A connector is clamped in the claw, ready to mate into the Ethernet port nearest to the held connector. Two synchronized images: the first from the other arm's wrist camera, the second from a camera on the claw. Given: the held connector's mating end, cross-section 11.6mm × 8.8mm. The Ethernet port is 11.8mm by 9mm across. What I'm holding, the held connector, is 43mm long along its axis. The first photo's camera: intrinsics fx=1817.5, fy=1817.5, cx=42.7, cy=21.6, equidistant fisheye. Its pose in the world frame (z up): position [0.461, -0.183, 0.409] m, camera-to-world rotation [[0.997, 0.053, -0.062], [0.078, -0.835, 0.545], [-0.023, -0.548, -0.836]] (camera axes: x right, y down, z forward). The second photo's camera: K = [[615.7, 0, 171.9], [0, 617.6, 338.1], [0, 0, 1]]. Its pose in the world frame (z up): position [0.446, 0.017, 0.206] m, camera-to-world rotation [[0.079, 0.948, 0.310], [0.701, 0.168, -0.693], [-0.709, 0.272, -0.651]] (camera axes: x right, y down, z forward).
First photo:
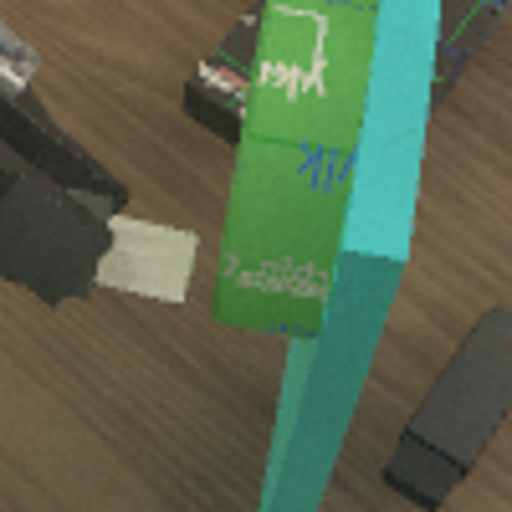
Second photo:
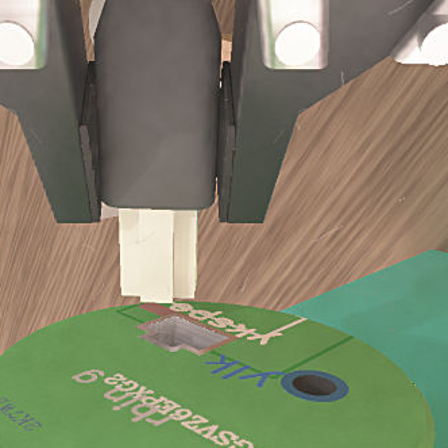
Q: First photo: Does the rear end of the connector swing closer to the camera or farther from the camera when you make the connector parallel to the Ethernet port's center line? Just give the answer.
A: farther
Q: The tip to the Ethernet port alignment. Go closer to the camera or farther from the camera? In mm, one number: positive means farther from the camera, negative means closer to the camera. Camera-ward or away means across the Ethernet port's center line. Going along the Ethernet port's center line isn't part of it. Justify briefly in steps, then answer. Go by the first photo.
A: The first photo: tip at x=191, y=271, Ethernet port at x=227, y=229
The second photo: tip at x=159, y=289, Ethernet port at x=186, y=332
Let g be the gap along the axis, d the offset away from the first photo's camera, and s the offset downward in the first photo
s ≈ 7.8 mm
In the first photo it looks 4.6 mm out along the axis: 1.0 g - 0.02 d = 4.6
In the second photo it looks -4.6 mm across the axis (right is positive): 0.94 d - 0.35 s = -4.6
Solving: g = 4.6 mm, d = -2.0 mm
So: 2.0
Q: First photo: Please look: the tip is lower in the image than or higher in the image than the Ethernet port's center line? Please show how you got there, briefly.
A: Tip at x=191, y=271, Ethernet port at x=227, y=229
Gap along the axis ≈ 4.5 mm
Pushed straight in, it lands at x=218, y=276
Its miss has a component of 47.7 px down in the image
Scale that way ≈ 6.1 px/mm
Offset = 47.7 / 6.1 = 7.8 mm
So: lower
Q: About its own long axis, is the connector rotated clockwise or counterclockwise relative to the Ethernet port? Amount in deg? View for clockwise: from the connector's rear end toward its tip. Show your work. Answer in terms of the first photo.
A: Across its tip, its midline runs from x=185, y=295 to x=197, y=247
Matched to the Ethernet port, that would run from x=188, y=282 to x=194, y=260
So it's rolled about 40° counterclockwise
So: 40 deg counterclockwise
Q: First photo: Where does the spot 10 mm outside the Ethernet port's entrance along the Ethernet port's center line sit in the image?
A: x=167, y=218
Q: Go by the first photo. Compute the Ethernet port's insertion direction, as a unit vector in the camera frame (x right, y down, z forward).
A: [0.97, 0.17, -0.14]
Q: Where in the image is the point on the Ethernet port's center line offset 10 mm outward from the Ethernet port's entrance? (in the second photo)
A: x=188, y=270
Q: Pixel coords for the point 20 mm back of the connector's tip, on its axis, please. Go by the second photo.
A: x=159, y=164
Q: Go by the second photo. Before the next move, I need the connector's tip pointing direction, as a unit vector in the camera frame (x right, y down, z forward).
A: [-0.01, 0.89, 0.46]
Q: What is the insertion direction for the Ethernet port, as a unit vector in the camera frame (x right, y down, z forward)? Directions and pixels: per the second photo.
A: [-0.02, 0.91, 0.41]
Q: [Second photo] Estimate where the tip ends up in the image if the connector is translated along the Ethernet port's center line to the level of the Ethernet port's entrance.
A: x=159, y=315
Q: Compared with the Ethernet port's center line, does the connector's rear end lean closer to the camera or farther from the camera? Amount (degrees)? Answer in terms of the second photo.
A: 3 deg closer
